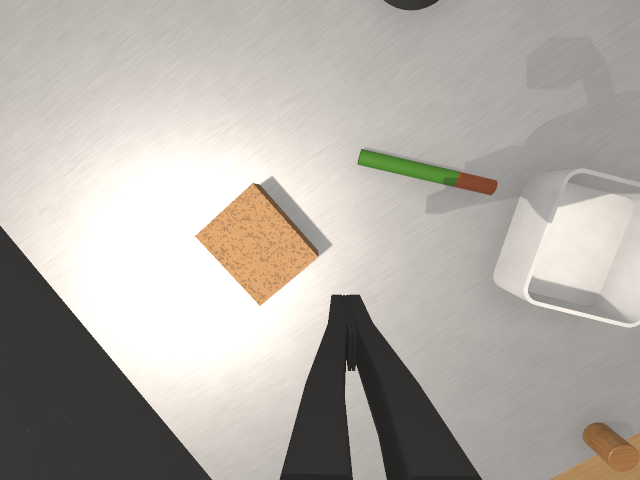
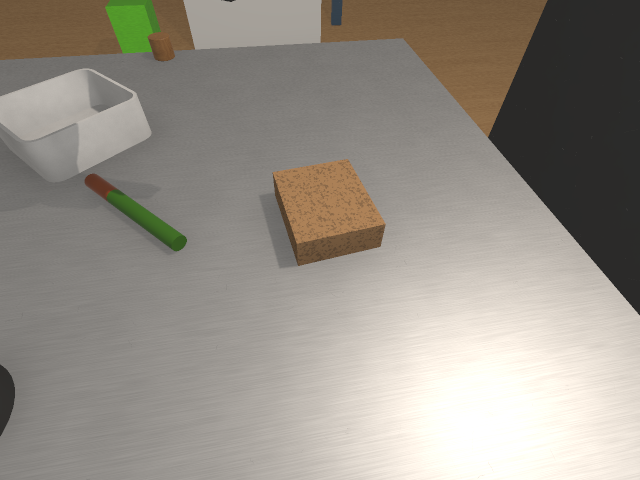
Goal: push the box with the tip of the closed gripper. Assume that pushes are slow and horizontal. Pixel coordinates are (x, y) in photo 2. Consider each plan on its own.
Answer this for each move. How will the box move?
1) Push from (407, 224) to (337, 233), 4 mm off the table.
It slides, and turns clockwise by about 25° (seen from above).
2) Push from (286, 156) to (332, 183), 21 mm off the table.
It slides, and turns clockwise by about 20° (seen from above).
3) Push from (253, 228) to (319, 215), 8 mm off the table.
It slides along with almost no turn.
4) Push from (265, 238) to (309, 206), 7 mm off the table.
It slides, and turns clockwise by about 20° (seen from above).
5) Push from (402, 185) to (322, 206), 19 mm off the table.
It slides along with almost no turn.
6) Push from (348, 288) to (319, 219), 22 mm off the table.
It slides, and turns clockwise by about 10° (seen from above).
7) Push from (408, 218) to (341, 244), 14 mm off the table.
It slides, and turns clockwise by about 35° (seen from above).
